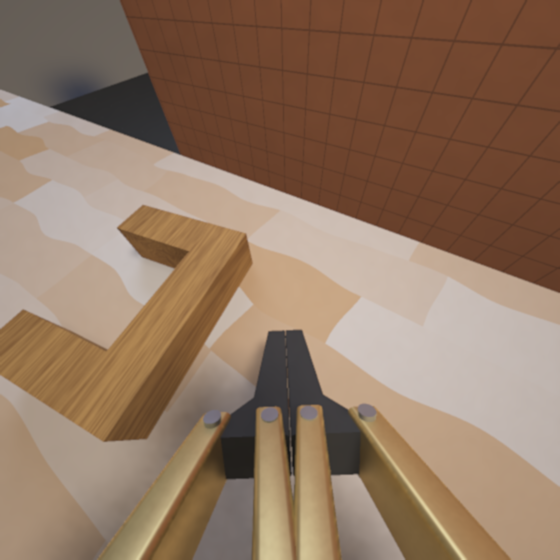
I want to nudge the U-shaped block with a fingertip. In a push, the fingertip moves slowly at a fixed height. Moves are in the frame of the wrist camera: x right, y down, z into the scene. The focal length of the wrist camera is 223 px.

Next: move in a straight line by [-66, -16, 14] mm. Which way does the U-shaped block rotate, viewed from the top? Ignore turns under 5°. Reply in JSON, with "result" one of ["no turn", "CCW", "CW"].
{"result": "no turn"}

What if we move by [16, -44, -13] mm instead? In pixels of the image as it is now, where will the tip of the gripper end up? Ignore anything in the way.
[320, 255]

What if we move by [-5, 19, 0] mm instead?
[277, 377]

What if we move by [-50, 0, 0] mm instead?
[189, 341]

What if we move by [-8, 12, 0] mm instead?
[271, 365]

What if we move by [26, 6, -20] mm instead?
[346, 368]

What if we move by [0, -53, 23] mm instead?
[284, 247]
